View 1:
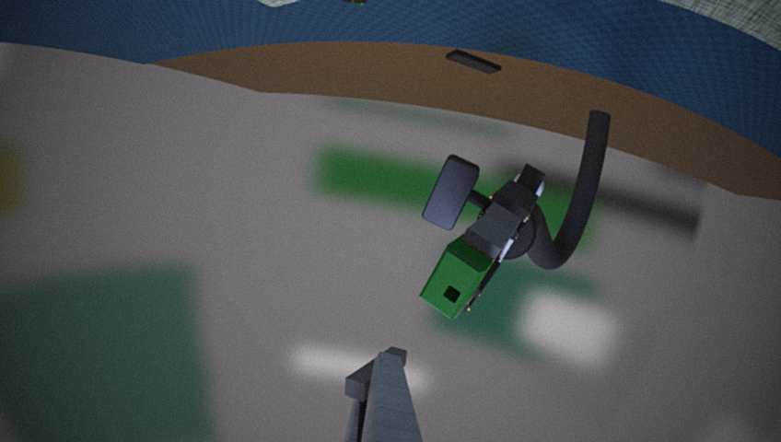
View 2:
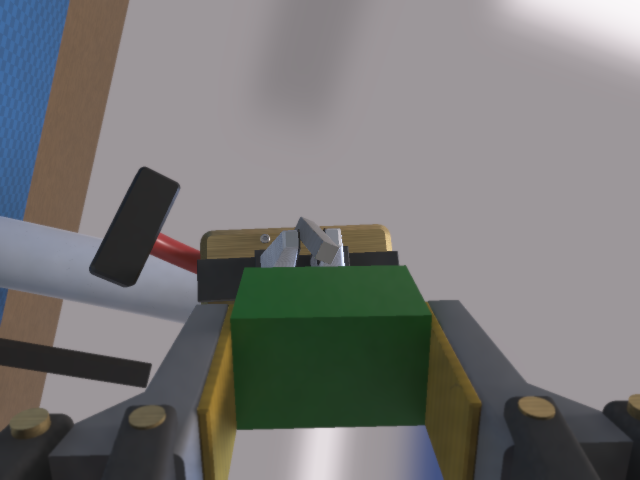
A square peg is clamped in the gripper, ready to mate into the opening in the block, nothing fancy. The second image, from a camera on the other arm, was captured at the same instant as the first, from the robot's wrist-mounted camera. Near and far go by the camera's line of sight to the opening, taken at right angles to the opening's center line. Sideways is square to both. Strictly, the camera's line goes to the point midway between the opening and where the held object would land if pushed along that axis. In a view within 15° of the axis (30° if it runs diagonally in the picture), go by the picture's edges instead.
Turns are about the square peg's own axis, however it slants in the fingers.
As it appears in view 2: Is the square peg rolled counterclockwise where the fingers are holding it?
No

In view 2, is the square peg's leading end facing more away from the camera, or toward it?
Toward
